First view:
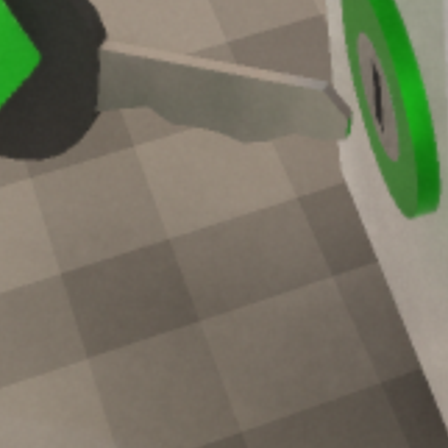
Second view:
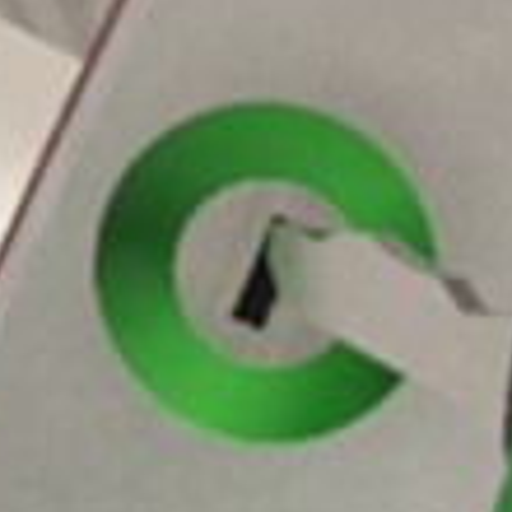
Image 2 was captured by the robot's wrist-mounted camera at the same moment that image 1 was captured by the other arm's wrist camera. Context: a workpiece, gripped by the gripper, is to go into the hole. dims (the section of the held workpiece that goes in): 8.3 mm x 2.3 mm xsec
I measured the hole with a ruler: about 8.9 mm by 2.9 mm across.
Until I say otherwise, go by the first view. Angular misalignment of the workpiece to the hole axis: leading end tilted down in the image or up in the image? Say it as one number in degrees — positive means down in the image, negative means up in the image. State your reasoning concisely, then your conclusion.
Leading end at (349, 126)
30 mm back along its center line: (82, 75)
If it were straight, that would be at (71, 202)
The difference has a component of 122.2 px up in the image
At about 9.47 px/mm, that's 122.2 / 9.47 = 12.9 mm
Its back end leans asin(12.9 / 30) = 25° that way, so its leading end points down in the image
Answer: +25

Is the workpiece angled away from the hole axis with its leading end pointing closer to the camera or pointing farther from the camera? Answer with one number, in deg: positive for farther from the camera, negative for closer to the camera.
-20

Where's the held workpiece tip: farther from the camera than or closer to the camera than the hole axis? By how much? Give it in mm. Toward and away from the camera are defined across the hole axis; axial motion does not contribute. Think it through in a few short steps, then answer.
Leading end at (349, 126), hole at (378, 96)
Gap along the axis ≈ 3.5 mm
Pushed straight in, it lands at (380, 117)
Its miss has a component of 2.9 px farther from the camera
Scale that way ≈ 1.65 px/mm
Offset = 2.9 / 1.65 = 1.8 mm
Answer: 1.8 mm farther

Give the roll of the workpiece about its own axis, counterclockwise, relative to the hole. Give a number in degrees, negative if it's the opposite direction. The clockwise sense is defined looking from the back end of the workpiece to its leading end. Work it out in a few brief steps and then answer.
Across its leading end, its midline runs from (348, 136) to (350, 115)
Matched to the hole, that would run from (349, 134) to (349, 118)
So it's rolled about 20° counterclockwise
Answer: +20
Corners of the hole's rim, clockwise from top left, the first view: (371, 58), (380, 76), (384, 134), (376, 116)
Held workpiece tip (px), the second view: (283, 239)
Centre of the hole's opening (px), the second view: (268, 273)
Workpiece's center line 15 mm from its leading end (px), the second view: (405, 303)
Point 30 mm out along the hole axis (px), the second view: (323, 291)
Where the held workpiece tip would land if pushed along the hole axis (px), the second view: (277, 238)

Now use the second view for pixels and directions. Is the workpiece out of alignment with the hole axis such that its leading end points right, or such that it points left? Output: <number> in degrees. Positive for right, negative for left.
-27

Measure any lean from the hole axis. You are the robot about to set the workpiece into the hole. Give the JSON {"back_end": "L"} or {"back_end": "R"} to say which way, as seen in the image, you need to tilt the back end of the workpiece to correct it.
{"back_end": "L"}

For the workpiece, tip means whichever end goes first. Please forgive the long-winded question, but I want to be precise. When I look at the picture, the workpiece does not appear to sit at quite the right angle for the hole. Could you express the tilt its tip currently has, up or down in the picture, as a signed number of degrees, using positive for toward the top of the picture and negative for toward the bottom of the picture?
+15°

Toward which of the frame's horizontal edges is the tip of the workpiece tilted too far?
Toward the top edge
